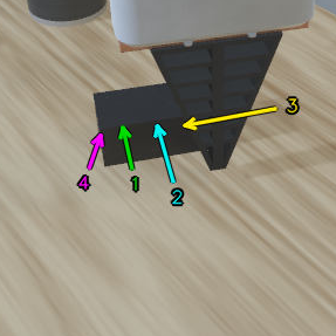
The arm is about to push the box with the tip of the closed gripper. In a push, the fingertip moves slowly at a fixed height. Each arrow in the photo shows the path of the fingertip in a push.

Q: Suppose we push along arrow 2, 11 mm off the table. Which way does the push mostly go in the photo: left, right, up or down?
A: up

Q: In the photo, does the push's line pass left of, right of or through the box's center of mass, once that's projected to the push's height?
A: Through it

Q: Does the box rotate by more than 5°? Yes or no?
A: No
